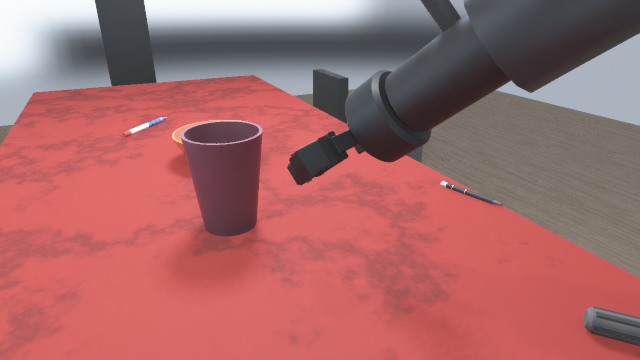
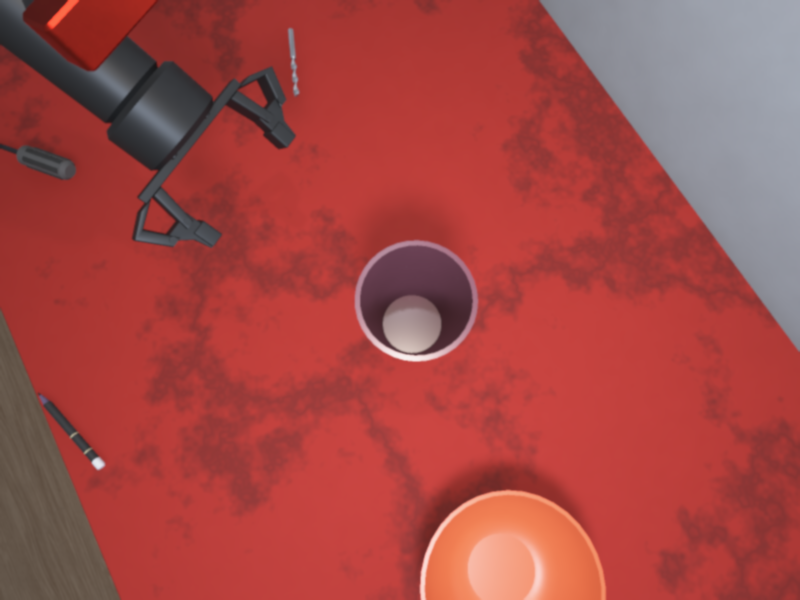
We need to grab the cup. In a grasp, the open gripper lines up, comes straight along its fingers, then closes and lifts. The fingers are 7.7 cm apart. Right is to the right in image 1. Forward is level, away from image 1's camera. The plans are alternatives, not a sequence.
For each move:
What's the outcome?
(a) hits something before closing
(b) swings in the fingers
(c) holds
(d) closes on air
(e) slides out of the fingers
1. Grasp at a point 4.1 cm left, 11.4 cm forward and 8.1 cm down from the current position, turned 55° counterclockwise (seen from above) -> d
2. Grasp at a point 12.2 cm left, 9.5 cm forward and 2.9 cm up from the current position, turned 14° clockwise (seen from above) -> d
